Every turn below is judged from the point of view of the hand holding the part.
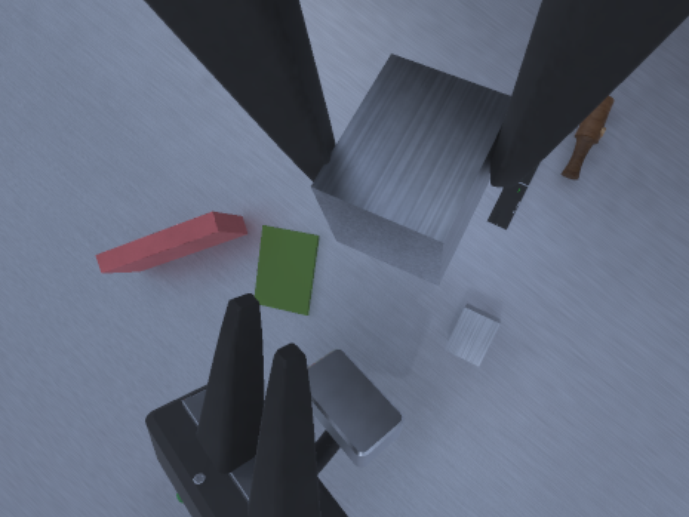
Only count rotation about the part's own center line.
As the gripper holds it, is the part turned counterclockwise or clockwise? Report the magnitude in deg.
26 degrees clockwise
